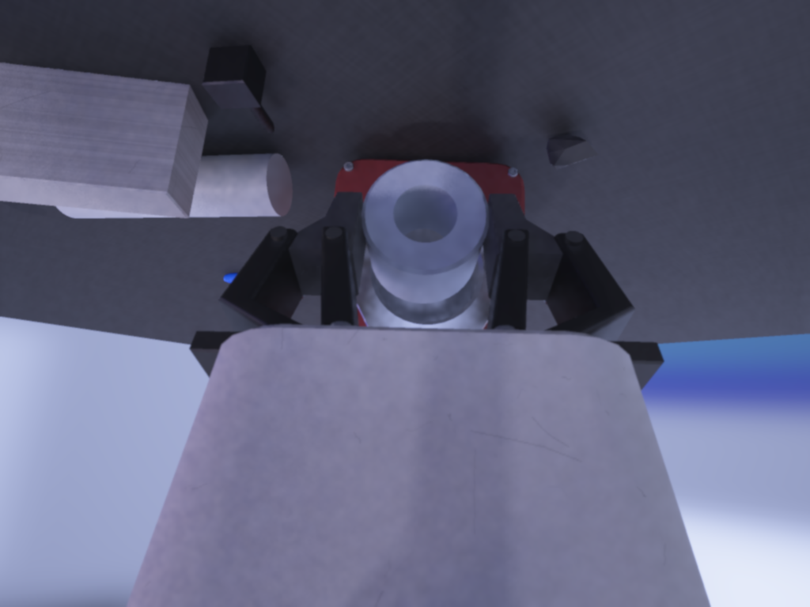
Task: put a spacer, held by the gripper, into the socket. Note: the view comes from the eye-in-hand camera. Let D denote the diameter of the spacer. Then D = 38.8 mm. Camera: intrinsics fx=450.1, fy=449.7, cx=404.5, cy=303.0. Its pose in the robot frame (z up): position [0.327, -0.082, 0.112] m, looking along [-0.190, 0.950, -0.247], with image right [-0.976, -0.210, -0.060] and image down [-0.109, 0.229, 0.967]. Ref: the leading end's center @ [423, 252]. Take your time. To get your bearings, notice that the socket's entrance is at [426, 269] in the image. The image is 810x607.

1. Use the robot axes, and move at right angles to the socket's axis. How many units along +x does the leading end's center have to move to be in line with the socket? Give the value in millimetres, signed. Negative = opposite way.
-1.6

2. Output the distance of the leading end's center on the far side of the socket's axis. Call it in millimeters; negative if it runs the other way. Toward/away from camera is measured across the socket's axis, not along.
4.2

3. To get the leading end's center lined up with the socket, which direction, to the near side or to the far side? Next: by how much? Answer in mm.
Near side, 4.2 mm

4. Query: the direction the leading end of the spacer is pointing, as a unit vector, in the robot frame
[-0.23, 0.97, 0.04]
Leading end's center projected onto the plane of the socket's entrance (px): [423, 258]
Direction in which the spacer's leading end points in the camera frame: [0.02, 0.29, 0.96]
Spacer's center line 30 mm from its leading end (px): [425, 213]
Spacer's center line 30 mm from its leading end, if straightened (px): [423, 217]

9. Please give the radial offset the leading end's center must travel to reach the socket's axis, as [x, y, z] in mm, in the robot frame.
[-1.6, -0.4, 4.2]

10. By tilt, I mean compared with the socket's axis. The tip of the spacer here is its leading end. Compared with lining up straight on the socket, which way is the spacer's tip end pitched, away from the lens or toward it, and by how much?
Toward the lens, 2°

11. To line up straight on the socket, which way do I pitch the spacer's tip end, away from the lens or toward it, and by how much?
Away from the lens, 2°

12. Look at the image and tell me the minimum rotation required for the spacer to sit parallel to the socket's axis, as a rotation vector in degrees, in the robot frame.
[-2, -1, 1]
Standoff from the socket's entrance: 6.4 mm
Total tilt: 2°
